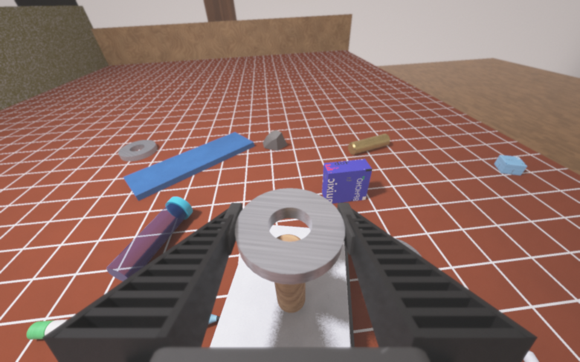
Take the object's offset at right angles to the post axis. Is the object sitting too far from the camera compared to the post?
Yes

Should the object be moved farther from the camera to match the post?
No

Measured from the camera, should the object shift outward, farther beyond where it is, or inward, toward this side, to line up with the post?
Inward

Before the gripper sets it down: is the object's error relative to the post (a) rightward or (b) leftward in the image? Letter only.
a

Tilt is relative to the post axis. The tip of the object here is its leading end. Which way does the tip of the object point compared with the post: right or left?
Left

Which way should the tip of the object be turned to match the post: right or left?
Right

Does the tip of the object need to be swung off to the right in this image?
Yes.
